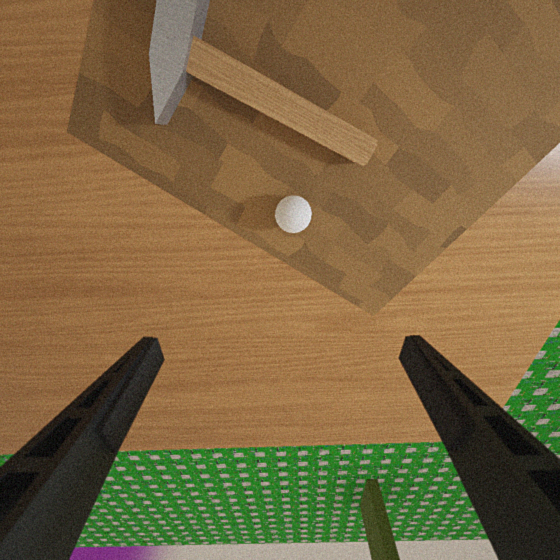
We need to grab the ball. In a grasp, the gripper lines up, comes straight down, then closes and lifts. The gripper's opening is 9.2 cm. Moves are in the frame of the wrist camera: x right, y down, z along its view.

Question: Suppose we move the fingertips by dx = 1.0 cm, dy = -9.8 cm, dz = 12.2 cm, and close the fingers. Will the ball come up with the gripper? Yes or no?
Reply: No

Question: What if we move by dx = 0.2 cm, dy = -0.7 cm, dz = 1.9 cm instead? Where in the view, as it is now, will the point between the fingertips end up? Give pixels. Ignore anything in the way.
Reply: (285, 320)
